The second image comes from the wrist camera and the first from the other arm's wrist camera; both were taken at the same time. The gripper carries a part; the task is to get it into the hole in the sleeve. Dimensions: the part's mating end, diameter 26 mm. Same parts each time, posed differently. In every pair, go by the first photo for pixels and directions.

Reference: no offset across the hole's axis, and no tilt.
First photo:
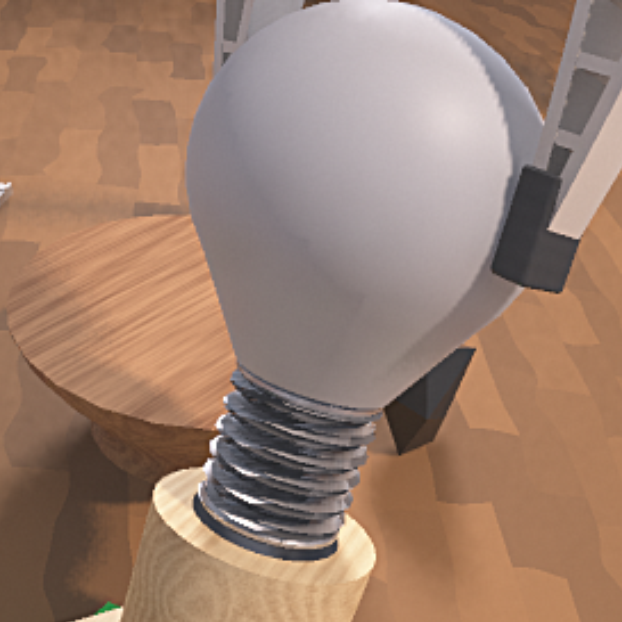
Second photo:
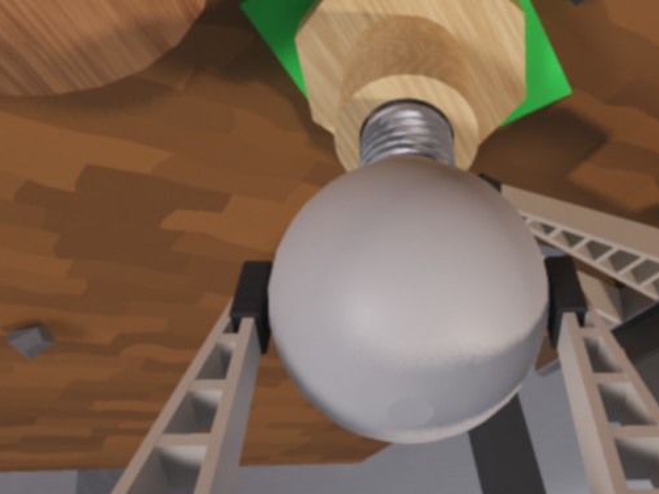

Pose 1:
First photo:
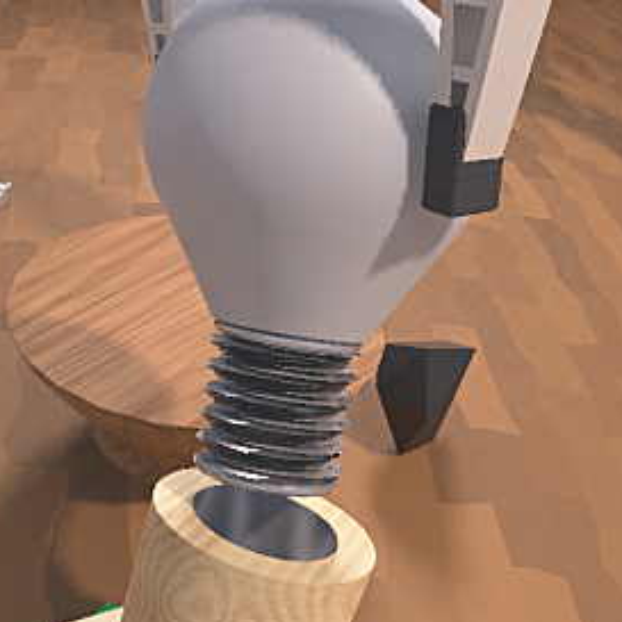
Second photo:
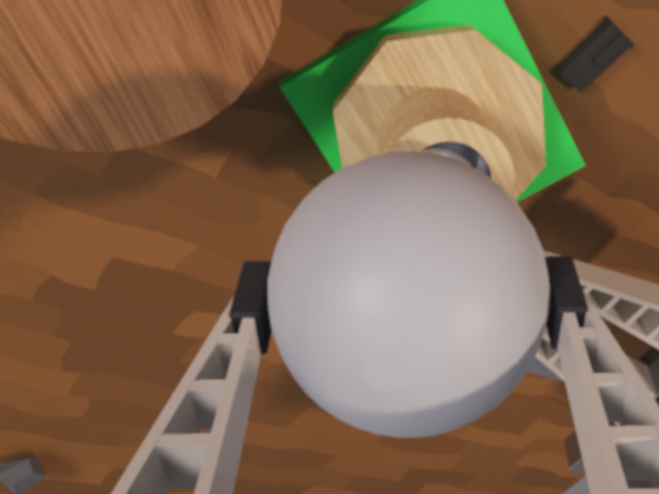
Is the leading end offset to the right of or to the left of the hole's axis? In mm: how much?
left, 2.4 mm
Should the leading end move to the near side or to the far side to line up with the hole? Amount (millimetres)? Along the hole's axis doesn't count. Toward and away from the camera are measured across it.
near side, 3.2 mm
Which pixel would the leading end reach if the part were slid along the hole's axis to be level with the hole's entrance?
(255, 509)
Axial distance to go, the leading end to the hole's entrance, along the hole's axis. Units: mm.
6.6 mm

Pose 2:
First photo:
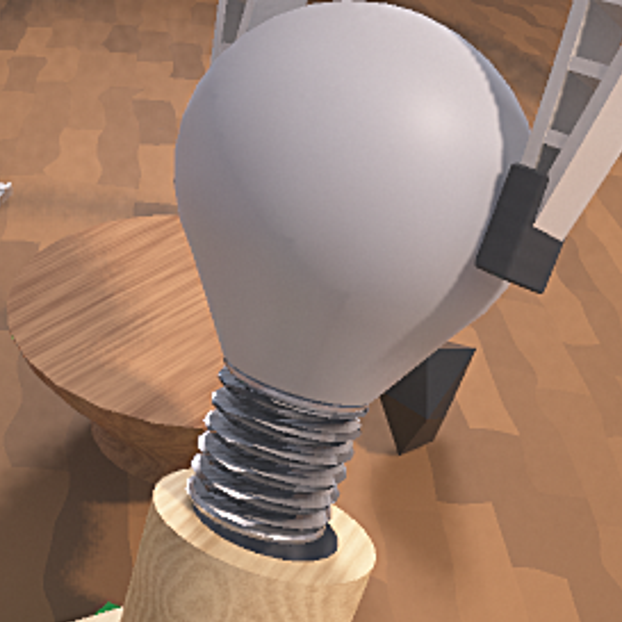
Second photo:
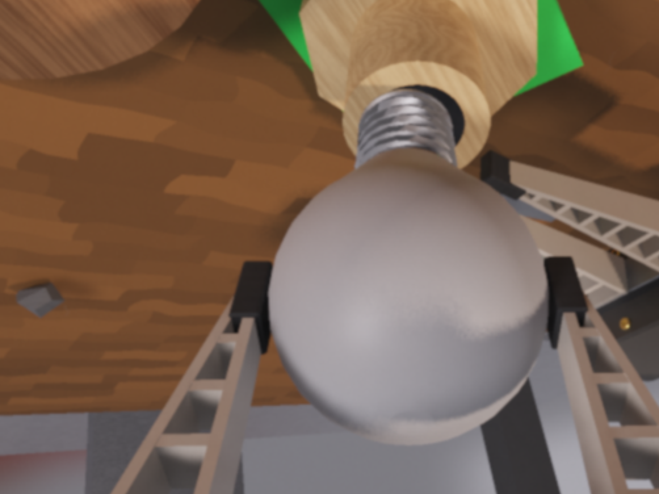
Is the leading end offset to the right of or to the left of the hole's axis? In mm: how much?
left, 2.3 mm
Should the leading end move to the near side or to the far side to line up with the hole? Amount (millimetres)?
near side, 2.0 mm
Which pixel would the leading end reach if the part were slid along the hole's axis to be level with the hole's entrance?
(255, 512)
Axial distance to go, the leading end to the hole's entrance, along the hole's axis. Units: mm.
0.5 mm

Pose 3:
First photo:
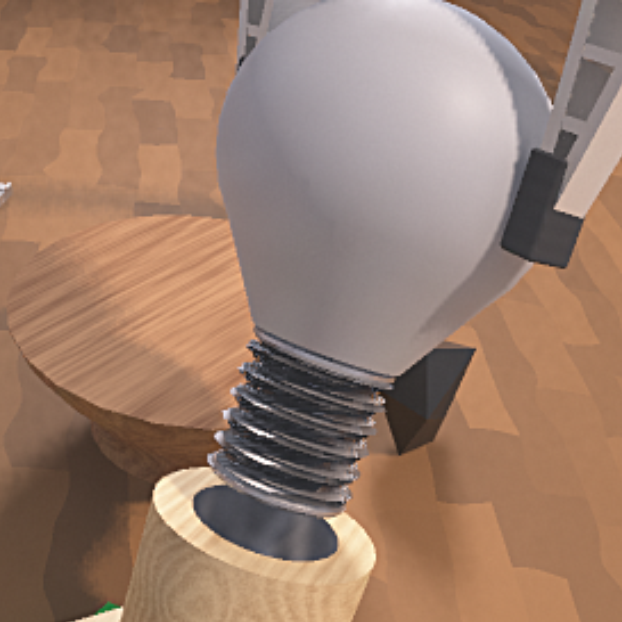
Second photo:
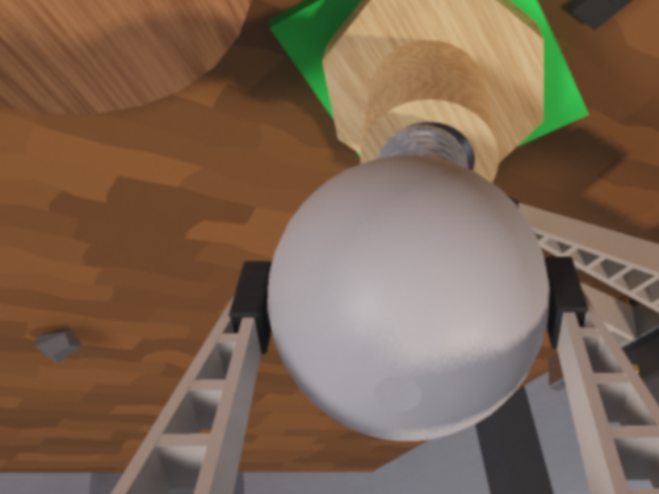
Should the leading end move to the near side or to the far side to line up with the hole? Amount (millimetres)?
near side, 2.8 mm
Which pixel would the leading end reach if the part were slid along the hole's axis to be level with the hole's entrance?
(267, 514)
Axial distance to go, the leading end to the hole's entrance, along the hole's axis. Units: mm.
5.2 mm
